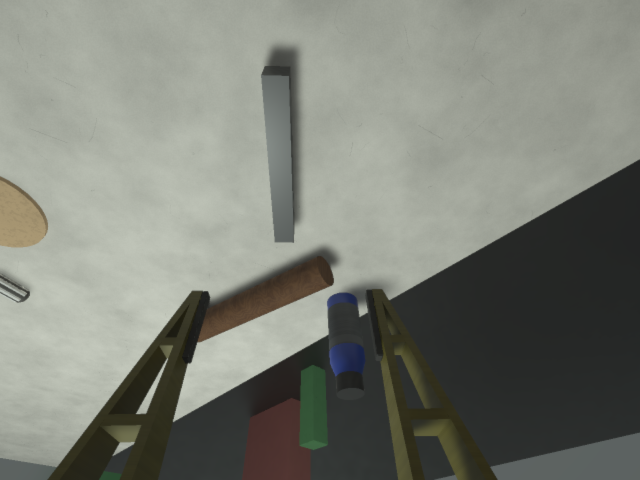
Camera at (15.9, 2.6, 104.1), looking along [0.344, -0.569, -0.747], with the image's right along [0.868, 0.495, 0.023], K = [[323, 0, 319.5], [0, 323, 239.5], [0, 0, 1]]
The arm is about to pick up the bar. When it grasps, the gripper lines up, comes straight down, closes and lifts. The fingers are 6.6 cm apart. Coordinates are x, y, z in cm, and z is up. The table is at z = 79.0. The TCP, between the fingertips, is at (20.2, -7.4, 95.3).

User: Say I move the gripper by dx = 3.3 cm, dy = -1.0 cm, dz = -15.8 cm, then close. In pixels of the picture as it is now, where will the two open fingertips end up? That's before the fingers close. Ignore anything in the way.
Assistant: (288, 163) and (366, 164)

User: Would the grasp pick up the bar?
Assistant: No

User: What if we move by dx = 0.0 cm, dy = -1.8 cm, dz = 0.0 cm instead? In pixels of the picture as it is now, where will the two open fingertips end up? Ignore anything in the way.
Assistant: (197, 316) and (342, 314)

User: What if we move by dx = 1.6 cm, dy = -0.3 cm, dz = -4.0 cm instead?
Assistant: (254, 246) and (376, 246)
